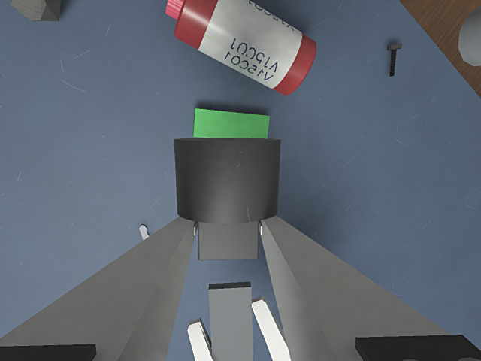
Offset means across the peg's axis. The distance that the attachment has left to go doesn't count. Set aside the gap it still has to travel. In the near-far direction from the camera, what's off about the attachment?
It's too near the camera.

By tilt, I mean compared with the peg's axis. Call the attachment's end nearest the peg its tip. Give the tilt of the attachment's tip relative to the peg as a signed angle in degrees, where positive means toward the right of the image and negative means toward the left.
-2°

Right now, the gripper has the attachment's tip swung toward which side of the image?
Left

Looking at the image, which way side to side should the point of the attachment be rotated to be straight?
Right
